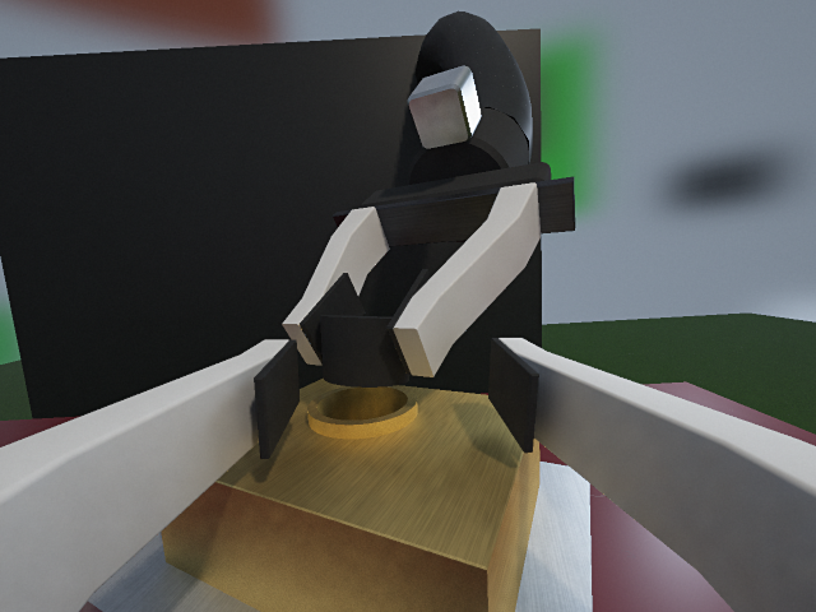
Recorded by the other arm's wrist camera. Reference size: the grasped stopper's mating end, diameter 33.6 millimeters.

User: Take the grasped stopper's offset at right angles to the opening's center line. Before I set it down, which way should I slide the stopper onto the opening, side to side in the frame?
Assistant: Left
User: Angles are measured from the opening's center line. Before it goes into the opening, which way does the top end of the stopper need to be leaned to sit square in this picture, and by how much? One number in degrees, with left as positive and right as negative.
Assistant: 6°
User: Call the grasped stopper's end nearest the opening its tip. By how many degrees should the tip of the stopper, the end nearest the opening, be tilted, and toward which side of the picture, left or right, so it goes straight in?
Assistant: 6° to the right
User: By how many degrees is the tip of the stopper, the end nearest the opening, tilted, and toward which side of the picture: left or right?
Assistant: 6° to the left
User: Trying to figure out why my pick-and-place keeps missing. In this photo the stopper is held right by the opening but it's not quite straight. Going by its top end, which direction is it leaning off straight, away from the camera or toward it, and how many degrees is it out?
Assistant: Away from the camera, 7°
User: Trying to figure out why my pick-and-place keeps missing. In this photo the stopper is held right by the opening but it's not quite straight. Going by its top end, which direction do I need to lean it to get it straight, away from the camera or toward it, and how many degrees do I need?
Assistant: Toward the camera, 7°
